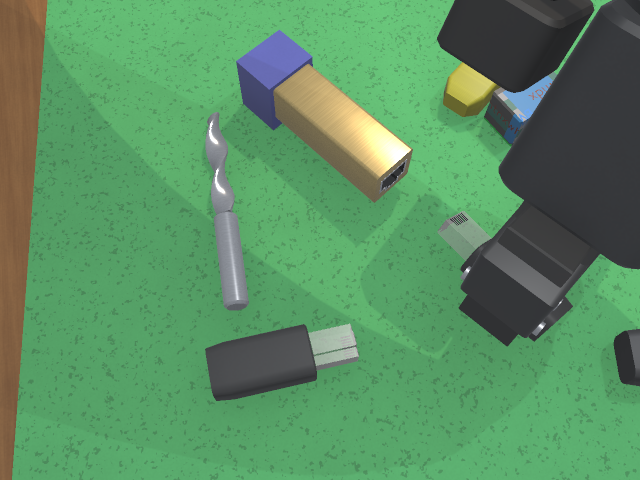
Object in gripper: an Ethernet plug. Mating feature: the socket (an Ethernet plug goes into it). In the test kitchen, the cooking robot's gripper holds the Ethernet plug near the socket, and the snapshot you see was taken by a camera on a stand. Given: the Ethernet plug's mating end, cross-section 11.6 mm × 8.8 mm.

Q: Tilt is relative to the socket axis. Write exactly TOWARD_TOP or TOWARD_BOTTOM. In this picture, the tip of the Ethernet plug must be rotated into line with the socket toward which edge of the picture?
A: TOWARD_BOTTOM

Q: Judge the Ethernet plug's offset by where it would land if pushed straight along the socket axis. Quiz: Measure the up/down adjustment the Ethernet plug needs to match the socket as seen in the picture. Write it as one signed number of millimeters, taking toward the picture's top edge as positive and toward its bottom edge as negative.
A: -1 mm
